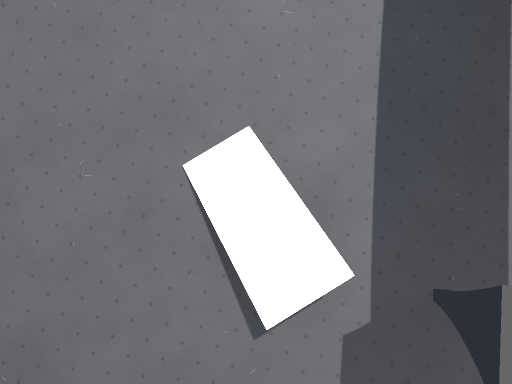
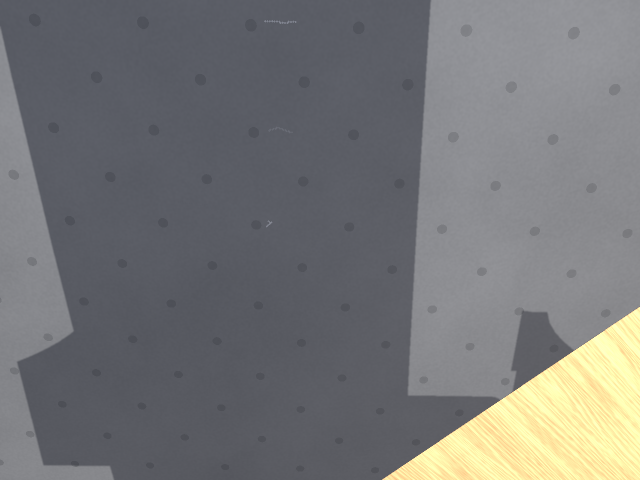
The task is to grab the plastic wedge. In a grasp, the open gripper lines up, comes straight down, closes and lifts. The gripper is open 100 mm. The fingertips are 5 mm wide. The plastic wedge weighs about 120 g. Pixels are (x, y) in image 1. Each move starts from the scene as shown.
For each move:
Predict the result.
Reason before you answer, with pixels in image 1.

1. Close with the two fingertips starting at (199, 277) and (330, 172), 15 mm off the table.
Way in: clear.
The fingers overlap it by 18 mm from their tips.
Width at the pads: 50 mm
Once gripped, the pads press on it about 5° from head-on.
Weight: about 120 g
Center of mass: (269, 234), 6 mm horizontally from the middle of where it's gripped
The pads can hold that.
Answer: It's held firmly, and lifts cleanly.

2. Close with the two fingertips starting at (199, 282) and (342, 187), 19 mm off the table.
Way in: clear.
The fingers overlap it by 16 mm from their tips.
Width at the pads: 49 mm
Once gripped, the pads press on it head-on.
Weight: about 120 g
Center of mass: (269, 234), 2 mm horizontally from the middle of where it's gripped
The pads can hold that.
Answer: It's held firmly, and lifts cleanly.

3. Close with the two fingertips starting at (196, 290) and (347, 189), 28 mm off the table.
Way in: clear.
The fingers overlap it by 8 mm from their tips.
Width at the pads: 49 mm
Once gripped, the pads press on it head-on.
Weight: about 120 g
Center of mass: (269, 234), 3 mm horizontally from the middle of where it's gripped
The pads can hold that.
Answer: It's held firmly, and lifts cleanly.
